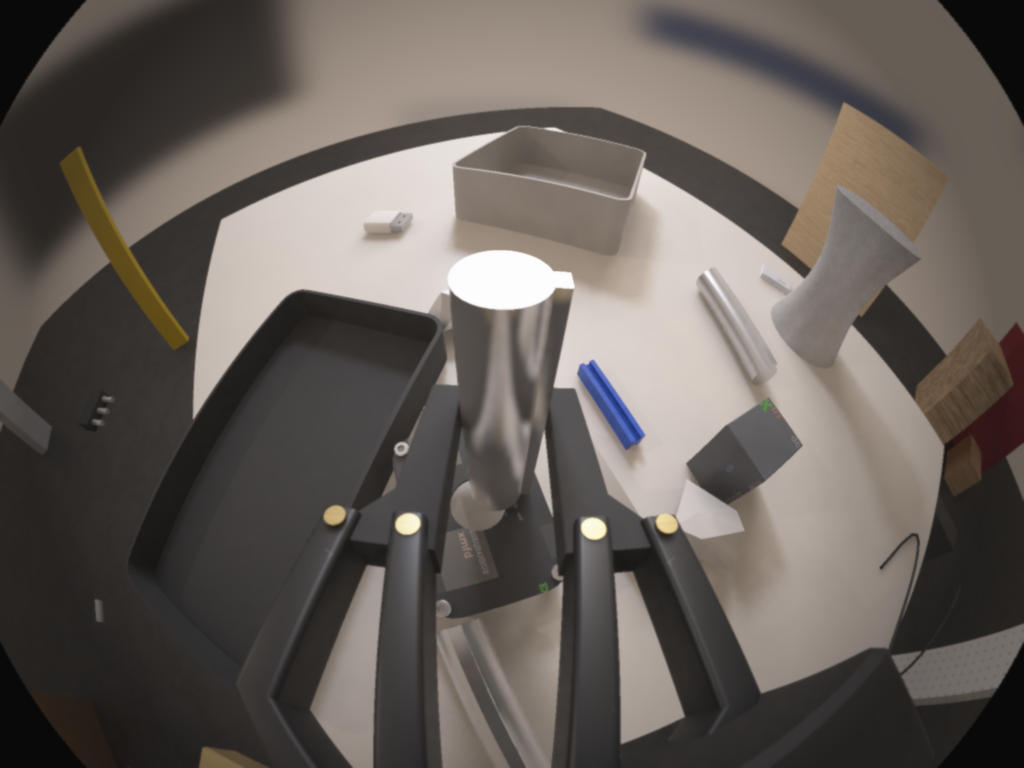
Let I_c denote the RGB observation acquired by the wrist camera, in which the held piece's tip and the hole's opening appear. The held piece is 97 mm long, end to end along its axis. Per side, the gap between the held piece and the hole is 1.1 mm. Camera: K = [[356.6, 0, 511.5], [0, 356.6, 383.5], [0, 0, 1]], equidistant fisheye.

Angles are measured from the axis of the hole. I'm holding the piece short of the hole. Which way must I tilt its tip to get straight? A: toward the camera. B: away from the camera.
B
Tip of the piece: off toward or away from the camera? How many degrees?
Toward, 5.1°
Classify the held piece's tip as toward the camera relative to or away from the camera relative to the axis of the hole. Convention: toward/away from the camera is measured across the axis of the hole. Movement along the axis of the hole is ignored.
away
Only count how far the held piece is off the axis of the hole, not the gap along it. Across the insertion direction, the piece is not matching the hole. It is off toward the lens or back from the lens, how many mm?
Back from the lens, 5.3 mm.
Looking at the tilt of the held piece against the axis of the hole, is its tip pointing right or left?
left
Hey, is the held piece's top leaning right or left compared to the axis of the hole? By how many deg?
right, 1.6°
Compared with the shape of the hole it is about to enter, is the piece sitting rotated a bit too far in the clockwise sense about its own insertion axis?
Yes
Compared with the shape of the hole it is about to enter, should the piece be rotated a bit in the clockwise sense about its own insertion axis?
No
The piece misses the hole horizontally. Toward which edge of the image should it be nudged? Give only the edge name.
left
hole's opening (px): (477,503)
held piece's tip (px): (495,487)
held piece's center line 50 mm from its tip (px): (497,418)
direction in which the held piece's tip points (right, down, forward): [-0.05, 0.65, 0.76]
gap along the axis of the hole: 2.8 mm
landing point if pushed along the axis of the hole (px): (495,489)
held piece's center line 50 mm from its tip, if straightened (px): (494,431)
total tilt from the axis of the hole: 5.4°
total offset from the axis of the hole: 9.6 mm
